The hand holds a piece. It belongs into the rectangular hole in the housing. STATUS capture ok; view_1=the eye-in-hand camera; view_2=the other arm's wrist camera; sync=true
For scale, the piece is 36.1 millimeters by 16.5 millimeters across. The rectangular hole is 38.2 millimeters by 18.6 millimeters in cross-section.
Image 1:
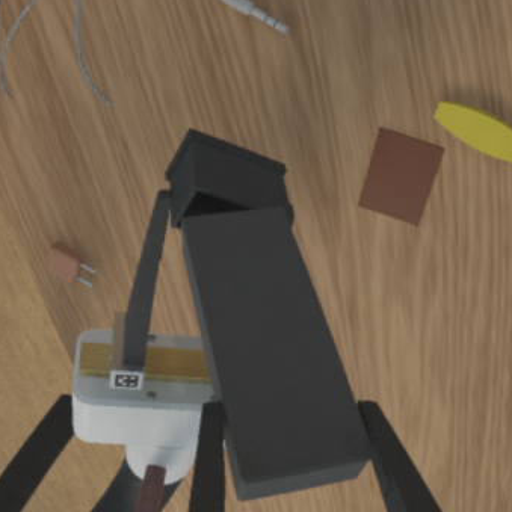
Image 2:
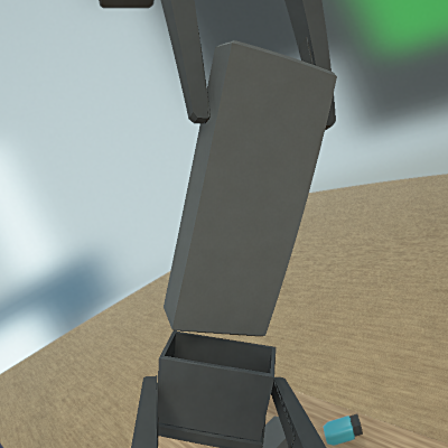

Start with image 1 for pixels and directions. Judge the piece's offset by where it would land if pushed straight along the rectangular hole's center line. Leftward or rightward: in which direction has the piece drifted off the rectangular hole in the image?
Leftward
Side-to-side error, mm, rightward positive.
-0.8 mm
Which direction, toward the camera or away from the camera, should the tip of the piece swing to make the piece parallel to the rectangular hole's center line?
away
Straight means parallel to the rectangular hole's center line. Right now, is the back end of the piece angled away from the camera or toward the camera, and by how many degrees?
Away from the camera, 3.9 degrees
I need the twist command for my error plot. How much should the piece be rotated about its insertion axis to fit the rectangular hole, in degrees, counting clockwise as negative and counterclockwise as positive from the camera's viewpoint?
-25.0°
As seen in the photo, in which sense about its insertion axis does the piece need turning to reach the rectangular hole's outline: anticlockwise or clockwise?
clockwise
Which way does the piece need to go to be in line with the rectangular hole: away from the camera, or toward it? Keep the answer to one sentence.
It needs to go away from the camera.
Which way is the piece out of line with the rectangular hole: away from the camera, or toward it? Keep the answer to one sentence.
It is out of line toward the camera.
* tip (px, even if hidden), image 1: (231, 226)
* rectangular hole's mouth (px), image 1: (232, 223)
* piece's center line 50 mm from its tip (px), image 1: (265, 340)
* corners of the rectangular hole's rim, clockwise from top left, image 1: (197, 190), (288, 222), (264, 254), (176, 226)
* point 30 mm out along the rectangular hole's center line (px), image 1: (240, 282)
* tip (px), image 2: (213, 323)
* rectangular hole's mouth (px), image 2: (220, 351)
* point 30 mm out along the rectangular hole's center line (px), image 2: (229, 275)
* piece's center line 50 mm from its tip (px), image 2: (246, 192)
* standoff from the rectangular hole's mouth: 8.4 mm
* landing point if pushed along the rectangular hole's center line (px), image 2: (211, 343)
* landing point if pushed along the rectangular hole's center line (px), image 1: (229, 211)
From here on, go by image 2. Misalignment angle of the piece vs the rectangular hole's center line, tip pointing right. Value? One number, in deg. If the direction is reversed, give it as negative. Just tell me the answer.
-8.0
